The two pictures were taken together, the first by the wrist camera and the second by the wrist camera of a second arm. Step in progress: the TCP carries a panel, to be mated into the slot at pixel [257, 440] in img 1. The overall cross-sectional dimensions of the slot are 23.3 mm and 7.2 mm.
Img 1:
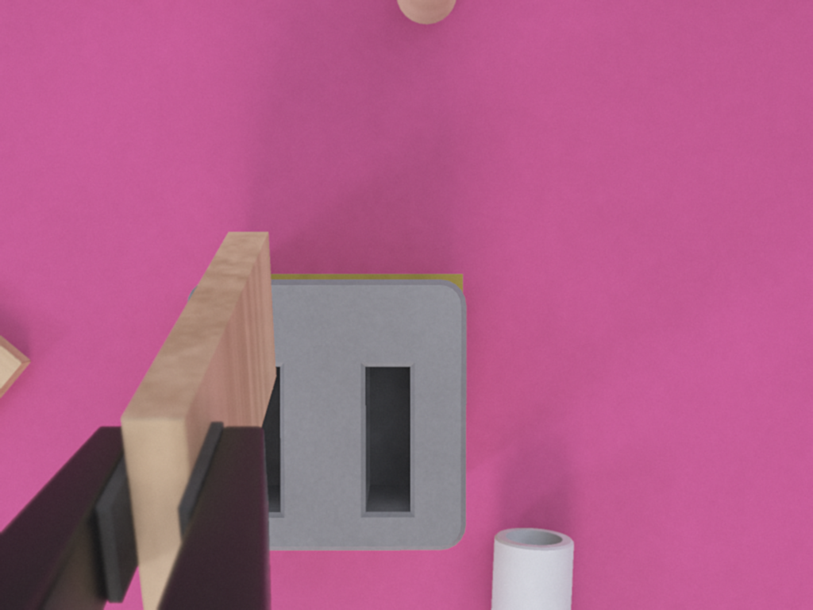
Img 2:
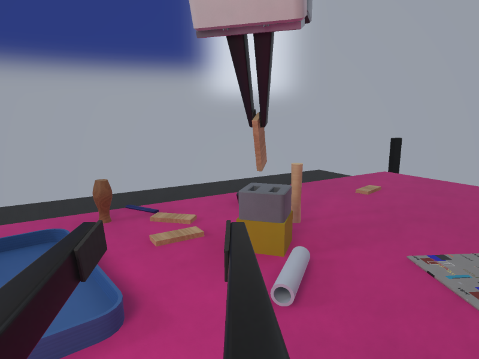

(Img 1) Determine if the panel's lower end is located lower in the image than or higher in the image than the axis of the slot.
Higher

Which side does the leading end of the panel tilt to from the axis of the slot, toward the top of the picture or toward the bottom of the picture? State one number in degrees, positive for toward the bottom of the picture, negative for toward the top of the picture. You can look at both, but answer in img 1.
-20

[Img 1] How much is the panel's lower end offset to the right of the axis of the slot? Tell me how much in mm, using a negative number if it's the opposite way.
2

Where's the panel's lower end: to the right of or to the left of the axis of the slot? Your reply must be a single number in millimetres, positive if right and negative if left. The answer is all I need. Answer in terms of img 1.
2

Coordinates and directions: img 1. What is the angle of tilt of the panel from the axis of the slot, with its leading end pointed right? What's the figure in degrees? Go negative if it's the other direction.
0

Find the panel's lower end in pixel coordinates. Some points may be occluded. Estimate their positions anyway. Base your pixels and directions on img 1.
[253, 305]

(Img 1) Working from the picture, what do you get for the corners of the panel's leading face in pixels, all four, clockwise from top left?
[228, 231], [268, 231], [276, 375], [238, 375]

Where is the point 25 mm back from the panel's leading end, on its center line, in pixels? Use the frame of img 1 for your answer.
[221, 384]

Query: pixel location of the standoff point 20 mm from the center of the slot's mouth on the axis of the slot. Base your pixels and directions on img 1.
[235, 463]

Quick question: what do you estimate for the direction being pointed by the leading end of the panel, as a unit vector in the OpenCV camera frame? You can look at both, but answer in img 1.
[0.00, -0.36, 0.93]

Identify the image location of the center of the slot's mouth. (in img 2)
[254, 188]

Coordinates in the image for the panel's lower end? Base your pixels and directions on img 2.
[262, 166]

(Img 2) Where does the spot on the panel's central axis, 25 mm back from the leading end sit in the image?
[260, 144]

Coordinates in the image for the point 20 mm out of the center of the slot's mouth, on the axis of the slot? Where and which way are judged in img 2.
[254, 167]

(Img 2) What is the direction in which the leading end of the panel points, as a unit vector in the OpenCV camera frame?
[0.11, 0.86, 0.50]

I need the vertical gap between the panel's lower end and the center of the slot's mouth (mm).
18

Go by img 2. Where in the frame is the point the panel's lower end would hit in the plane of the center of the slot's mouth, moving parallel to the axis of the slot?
[261, 183]

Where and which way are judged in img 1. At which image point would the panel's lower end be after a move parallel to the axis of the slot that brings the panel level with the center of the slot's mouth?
[271, 302]
